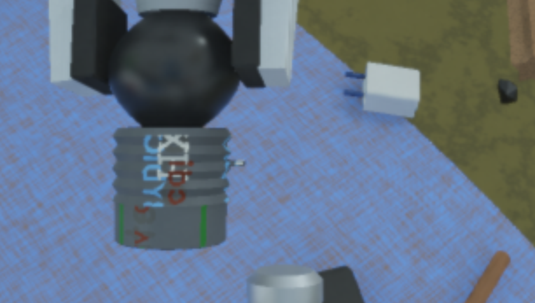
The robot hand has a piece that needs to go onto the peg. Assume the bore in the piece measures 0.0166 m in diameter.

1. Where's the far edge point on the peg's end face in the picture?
(282, 264)
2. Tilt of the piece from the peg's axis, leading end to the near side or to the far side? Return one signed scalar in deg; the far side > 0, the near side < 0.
1.4
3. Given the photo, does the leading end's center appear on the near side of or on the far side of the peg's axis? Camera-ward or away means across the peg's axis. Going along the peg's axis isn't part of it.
Far side
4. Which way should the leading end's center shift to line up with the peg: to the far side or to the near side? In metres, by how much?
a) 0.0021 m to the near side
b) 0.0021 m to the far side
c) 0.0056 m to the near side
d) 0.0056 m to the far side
c
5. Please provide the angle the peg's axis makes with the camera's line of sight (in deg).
78.2°
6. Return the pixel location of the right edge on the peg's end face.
(313, 269)
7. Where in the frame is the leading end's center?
(170, 239)
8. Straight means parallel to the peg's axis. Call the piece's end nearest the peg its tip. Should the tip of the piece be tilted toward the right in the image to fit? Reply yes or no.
yes
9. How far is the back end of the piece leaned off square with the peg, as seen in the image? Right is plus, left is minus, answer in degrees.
2.8°
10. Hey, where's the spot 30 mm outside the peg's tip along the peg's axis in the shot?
(285, 129)
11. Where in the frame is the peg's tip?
(284, 270)
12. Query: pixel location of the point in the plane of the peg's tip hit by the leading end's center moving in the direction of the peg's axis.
(171, 268)
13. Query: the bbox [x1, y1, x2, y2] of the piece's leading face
[114, 230, 225, 250]
